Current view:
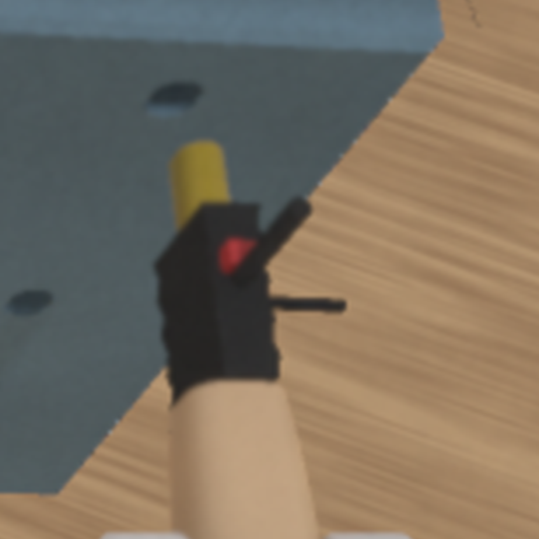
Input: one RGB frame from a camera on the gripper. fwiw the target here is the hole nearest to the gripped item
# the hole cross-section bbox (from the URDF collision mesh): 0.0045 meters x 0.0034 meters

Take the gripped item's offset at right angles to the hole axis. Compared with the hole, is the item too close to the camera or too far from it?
Too close
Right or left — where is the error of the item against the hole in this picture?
Right
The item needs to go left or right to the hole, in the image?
Left
